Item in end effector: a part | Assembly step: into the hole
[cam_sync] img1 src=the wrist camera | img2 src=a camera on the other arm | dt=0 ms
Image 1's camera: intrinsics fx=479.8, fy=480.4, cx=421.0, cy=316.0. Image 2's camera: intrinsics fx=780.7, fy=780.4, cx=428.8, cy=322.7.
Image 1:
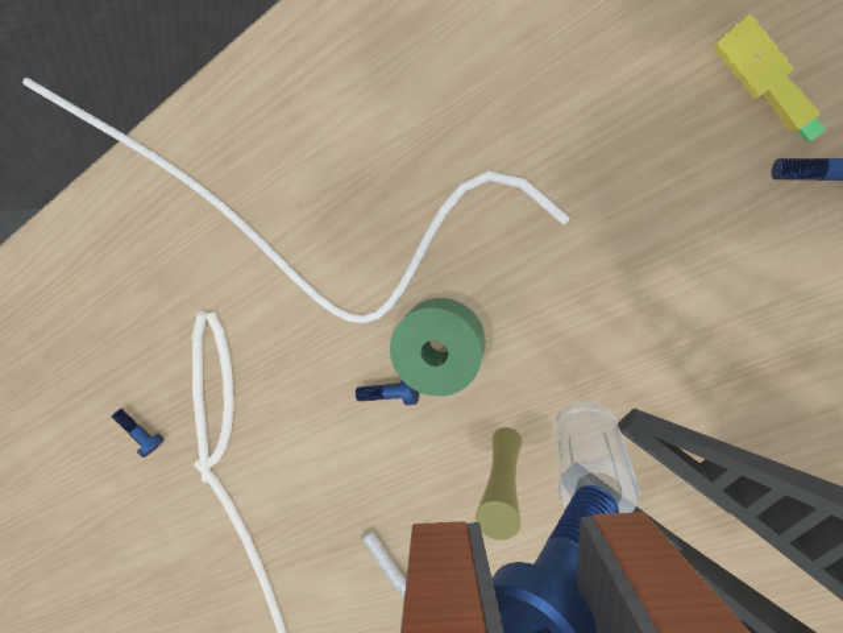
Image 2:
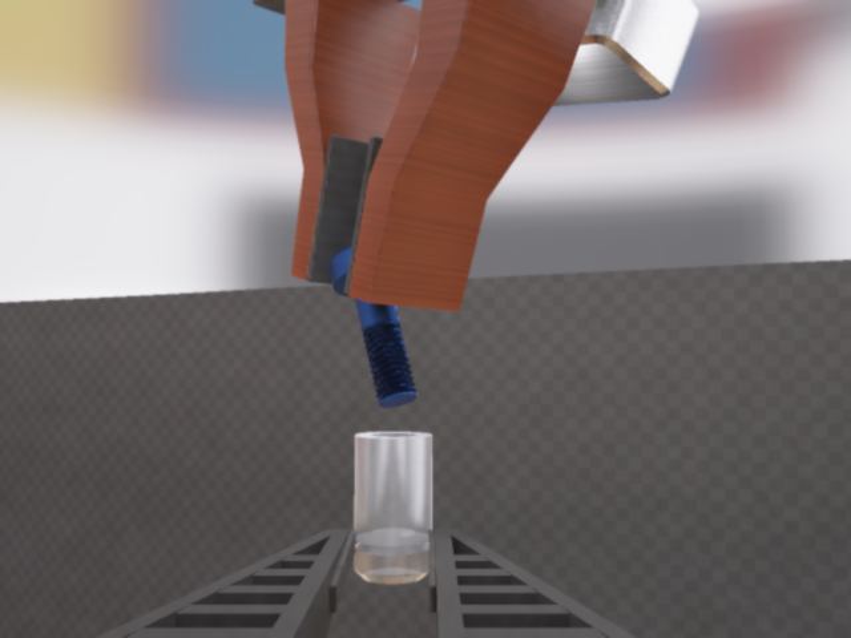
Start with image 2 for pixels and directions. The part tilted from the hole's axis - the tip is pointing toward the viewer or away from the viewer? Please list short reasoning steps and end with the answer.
If it were straight, the part would be seen about 88° from end-on
It's seen about 105° from end-on
Its back end leans 105 - 88 = 17° away from the viewer, so its tip points toward the viewer
Answer: Toward
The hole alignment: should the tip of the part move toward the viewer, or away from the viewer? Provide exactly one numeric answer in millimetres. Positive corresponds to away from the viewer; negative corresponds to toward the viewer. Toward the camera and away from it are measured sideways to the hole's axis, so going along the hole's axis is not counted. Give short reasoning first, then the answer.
Image 2: tip at (398, 401), hole at (393, 435)
Image 1: tip at (596, 504), hole at (598, 492)
Let g be the gap along the axis, d the offset away from image 2's camera, and s the offset to the right in image 2
s ≈ 0.9 mm
In image 2 it looks 6.4 mm out along the axis: 1.0 g + 0.08 d = 6.4
In image 1 it looks -0.7 mm across the axis (right is positive): -0.66 d + 0.75 s = -0.7
Solving: g = 6.2 mm, d = 2.1 mm
Answer: -2.1
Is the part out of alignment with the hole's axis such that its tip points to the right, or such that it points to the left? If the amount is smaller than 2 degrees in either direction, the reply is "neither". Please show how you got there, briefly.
Tip at (398, 401)
10 mm back along its center line: (387, 353)
If it were straight, that would be at (398, 349)
The difference has a component of 11.6 px to the left
At about 5.15 px/mm, that's 11.6 / 5.15 = 2.3 mm
Its back end leans asin(2.3 / 10) = 13° that way, so its tip points to the right
Answer: Right
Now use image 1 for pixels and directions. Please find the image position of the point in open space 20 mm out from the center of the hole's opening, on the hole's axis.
(614, 574)
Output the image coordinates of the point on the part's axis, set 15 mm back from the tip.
(568, 559)
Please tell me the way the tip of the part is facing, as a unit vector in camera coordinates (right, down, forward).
[0.57, -0.26, 0.78]
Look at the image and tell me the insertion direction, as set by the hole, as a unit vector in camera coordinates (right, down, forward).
[0.22, -0.28, 0.93]
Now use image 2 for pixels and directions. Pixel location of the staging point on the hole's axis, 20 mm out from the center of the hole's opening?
(394, 329)
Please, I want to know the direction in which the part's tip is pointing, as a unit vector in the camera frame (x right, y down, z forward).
[0.24, 0.91, -0.34]
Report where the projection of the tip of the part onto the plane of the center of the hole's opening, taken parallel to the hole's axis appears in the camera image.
(398, 434)
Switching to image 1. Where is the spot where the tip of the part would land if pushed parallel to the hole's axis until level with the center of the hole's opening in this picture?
(592, 483)
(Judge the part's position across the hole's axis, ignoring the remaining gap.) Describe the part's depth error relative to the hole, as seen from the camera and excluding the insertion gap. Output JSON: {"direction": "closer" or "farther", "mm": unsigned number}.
{"direction": "closer", "mm": 2.1}
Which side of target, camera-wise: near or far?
Near.
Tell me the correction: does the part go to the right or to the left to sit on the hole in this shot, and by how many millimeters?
To the right, 0.7 millimeters
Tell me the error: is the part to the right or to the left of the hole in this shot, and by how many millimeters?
To the left, 0.7 millimeters
